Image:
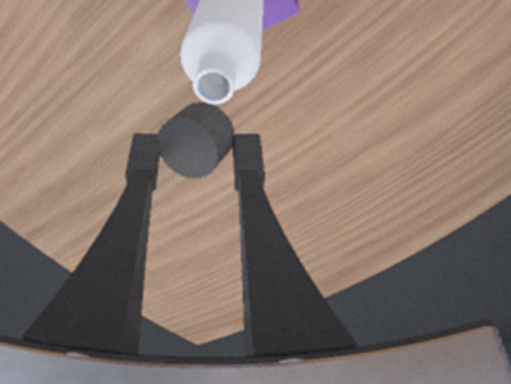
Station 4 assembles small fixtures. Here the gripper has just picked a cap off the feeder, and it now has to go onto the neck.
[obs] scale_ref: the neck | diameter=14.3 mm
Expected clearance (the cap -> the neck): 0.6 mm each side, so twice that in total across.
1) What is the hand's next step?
Swing the cap's tail end 19 degrees right and 7 degrees farther from the camera, pivoting on its leading end. Shift the cap 0.7 mm left and 2.0 mm closer to the camera. Then push it straight on.
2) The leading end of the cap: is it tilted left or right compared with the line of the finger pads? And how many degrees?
24 degrees right
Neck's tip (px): [213, 86]
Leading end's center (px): [205, 130]
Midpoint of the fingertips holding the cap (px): [196, 141]
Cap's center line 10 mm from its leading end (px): [191, 144]
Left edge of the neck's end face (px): [193, 82]
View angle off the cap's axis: 35 degrees
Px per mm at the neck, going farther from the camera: 2.4
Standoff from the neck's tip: 22.6 mm
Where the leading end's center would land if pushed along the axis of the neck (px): [214, 92]
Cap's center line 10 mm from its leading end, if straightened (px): [201, 151]
